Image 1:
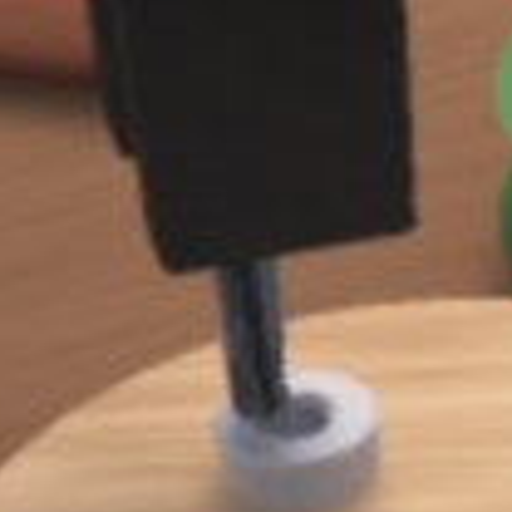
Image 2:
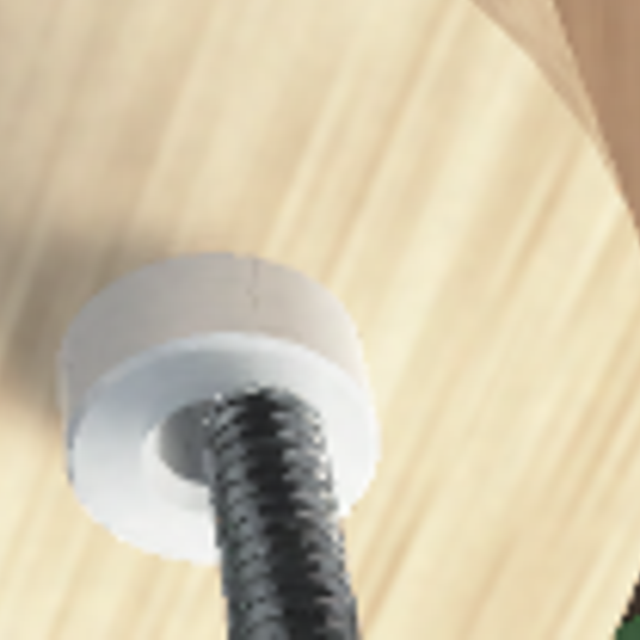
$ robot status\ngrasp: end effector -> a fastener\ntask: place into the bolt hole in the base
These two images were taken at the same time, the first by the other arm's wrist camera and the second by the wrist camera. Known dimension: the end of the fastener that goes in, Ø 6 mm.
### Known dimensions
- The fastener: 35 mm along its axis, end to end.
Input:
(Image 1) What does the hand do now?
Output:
Shift the fastener 3.0 mm right and 1.2 mm towards the camera. Then guide it straight in.
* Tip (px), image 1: (261, 405)
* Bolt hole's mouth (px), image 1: (295, 414)
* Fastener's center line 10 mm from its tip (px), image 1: (250, 313)
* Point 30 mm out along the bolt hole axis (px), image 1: (264, 114)
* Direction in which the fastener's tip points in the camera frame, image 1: [0.03, 0.76, 0.65]
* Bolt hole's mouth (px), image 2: (222, 457)
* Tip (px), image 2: (261, 425)
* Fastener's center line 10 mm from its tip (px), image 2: (292, 625)
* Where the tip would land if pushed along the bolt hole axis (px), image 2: (260, 416)
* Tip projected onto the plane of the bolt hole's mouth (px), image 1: (261, 410)

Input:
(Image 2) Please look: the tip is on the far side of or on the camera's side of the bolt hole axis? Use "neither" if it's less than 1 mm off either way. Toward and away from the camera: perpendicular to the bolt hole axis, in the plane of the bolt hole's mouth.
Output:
Camera's side

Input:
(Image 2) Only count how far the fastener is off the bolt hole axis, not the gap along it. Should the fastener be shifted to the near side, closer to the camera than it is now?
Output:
No
